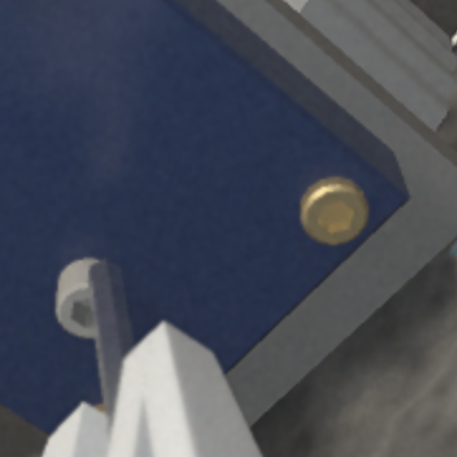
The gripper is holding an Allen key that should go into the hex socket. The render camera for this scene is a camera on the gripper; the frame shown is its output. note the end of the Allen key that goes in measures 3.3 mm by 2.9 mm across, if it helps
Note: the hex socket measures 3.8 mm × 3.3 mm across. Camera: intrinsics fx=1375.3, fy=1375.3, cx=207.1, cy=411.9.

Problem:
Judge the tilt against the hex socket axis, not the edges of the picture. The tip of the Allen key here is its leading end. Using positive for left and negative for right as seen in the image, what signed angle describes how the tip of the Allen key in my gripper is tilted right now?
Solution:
4°
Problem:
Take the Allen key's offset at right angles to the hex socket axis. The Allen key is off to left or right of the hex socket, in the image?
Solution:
Right
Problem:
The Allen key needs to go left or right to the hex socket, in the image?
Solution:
Left
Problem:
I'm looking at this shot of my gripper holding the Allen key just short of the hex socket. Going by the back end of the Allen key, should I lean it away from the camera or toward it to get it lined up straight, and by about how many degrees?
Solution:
Away from the camera, 5°
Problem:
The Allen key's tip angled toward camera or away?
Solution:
away
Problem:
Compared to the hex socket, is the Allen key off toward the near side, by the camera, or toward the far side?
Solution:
Toward the near side, 6.6 mm.
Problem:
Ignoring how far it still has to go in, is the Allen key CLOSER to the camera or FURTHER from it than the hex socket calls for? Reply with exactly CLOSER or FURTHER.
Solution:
CLOSER
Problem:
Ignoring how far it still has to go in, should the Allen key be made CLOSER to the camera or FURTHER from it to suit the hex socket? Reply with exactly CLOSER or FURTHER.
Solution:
FURTHER
